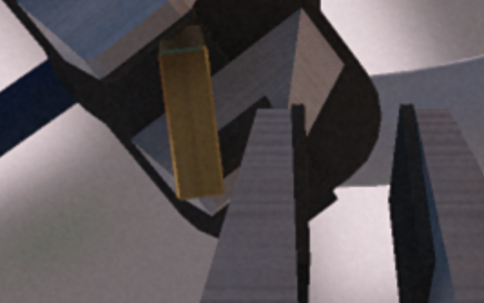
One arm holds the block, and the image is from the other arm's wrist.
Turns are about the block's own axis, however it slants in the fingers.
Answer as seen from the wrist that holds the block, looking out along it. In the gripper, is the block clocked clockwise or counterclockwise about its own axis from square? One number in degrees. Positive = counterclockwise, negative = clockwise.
31.0
